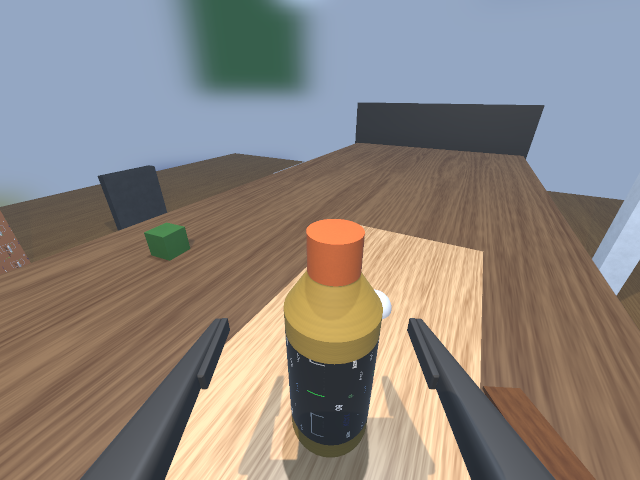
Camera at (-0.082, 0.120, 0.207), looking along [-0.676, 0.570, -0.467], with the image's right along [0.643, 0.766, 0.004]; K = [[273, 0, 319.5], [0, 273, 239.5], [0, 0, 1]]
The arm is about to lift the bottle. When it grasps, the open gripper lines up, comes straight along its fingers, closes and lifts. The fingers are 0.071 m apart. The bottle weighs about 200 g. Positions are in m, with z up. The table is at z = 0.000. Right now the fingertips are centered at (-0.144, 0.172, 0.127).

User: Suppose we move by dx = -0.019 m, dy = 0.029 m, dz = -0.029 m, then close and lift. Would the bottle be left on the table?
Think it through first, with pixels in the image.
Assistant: Open fingertips: (273, 317) and (401, 317)
Their height above the table: 0.098 m
Way in: clear.
The fingers overlap it by 0.023 m from their tips.
Width at the pads: 0.053 m
Once gripped, the pads press on it about 10° from head-on.
Weight: about 200 g
Center of mass: (331, 355)
The pads can hold that.
Answer: No.

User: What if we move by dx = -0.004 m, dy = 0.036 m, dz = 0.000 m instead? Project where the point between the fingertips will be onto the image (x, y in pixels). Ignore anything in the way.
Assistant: (370, 283)

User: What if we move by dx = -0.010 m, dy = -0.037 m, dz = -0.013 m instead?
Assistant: (224, 383)

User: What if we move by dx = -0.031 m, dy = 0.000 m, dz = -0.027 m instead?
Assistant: (280, 328)

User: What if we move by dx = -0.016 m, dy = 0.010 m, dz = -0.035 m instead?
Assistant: (313, 347)

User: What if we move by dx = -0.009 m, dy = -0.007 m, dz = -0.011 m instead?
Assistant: (293, 338)

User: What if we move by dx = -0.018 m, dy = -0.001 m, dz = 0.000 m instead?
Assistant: (290, 301)

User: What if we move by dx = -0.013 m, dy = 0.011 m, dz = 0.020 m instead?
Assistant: (318, 258)

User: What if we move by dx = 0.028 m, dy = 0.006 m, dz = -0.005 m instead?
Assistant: (381, 371)
